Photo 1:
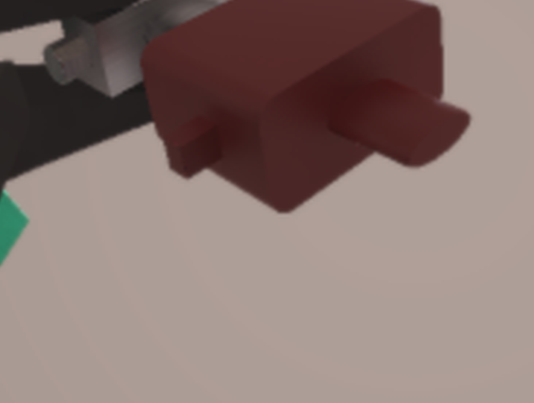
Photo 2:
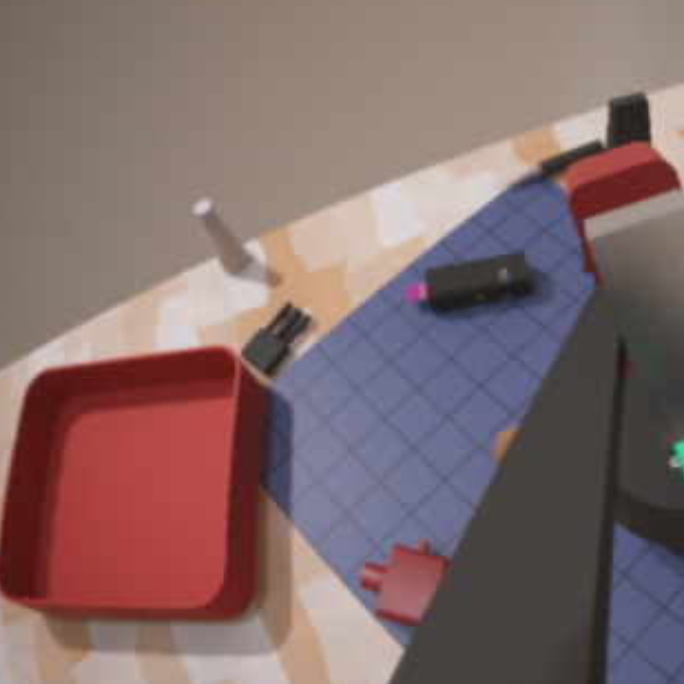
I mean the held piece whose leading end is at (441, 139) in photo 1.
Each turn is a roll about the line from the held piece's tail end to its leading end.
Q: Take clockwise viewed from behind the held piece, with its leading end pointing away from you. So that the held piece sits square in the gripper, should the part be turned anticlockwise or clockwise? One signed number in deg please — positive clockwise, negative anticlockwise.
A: 17
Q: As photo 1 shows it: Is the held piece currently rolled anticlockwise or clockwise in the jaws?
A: clockwise
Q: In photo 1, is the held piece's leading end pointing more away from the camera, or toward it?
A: toward
